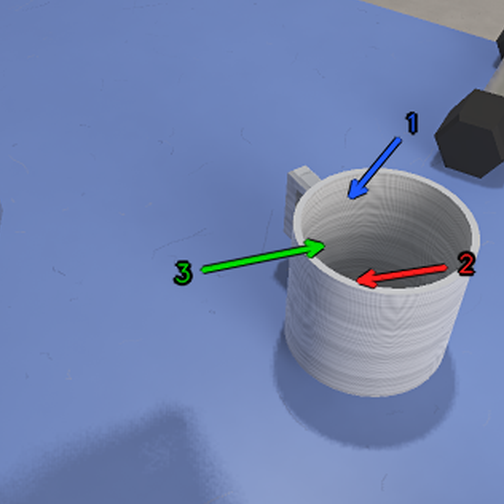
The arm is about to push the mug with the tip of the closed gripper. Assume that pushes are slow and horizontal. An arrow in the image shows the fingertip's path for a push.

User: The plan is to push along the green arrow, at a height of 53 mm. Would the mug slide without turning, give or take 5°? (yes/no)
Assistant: no

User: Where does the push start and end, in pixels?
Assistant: From (203, 269) to (321, 246)
